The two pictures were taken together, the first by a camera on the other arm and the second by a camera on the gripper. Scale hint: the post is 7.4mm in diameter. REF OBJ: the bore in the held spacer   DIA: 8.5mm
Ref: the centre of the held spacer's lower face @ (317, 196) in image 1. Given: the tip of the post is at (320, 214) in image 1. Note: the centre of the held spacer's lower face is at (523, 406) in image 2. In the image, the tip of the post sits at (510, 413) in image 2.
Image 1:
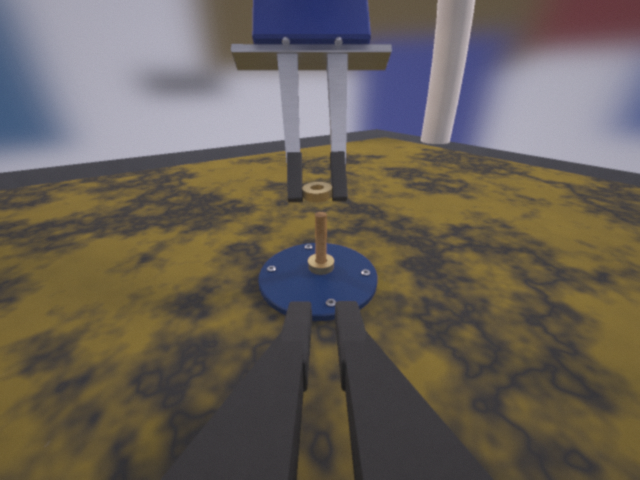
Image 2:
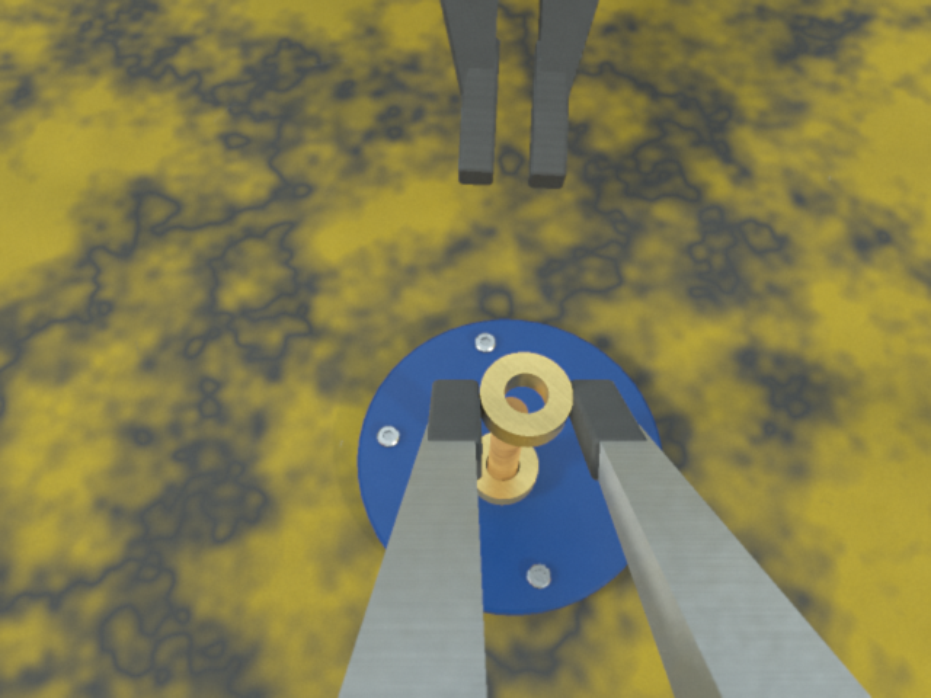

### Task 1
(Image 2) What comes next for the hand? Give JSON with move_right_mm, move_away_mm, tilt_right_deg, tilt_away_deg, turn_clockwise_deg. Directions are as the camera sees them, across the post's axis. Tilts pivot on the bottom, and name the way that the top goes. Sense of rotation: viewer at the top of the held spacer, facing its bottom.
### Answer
{"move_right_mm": -2.3, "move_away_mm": 2.4, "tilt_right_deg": -2, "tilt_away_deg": -4, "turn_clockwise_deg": 0}
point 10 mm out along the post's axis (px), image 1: (320, 199)
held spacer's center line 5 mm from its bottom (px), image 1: (317, 188)
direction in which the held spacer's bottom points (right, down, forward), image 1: [0.04, 0.84, 0.55]
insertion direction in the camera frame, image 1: [0.00, 0.87, 0.50]
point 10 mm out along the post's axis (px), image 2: (513, 394)
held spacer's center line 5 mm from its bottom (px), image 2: (526, 394)
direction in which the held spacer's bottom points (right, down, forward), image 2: [-0.04, 0.50, 0.86]
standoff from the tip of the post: 10.7 mm
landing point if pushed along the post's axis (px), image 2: (519, 425)
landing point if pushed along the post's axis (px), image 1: (317, 212)
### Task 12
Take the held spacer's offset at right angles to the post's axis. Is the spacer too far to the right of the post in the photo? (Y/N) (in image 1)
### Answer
N
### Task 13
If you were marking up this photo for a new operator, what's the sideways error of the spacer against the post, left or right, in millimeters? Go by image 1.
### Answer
Left, 1.9 mm
